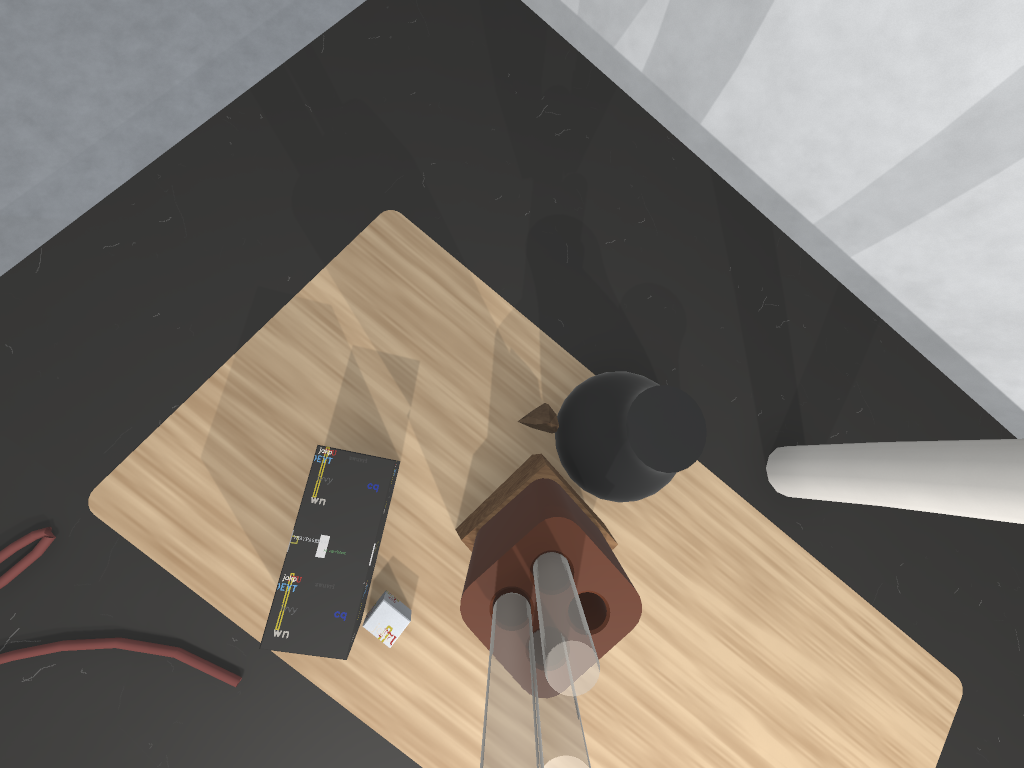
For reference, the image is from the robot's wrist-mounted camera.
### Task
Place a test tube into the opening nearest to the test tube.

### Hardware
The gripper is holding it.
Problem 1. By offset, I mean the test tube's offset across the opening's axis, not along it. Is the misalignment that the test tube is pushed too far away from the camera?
No
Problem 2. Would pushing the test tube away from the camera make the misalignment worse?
No
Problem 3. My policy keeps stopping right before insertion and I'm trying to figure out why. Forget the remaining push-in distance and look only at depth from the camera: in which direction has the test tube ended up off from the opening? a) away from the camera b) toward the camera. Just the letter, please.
b
